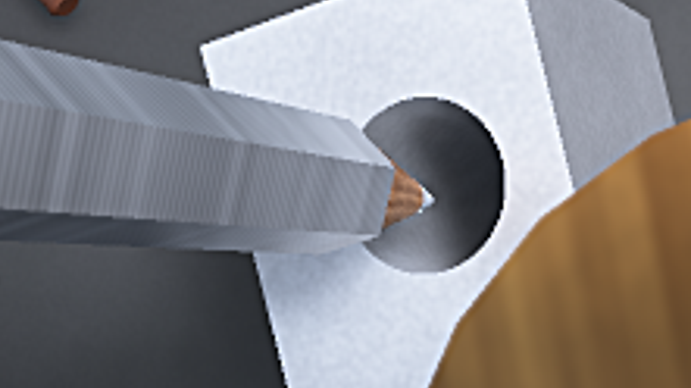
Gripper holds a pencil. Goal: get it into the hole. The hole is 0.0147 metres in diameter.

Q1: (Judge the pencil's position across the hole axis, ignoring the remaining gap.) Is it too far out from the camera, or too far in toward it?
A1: Too far in toward the camera, 1.5 mm.
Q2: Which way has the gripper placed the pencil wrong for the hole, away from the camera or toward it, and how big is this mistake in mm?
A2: Toward the camera, 1.5 mm.
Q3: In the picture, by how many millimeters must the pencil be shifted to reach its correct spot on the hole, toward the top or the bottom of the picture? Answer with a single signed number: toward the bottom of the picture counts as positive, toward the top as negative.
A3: -1.1 mm
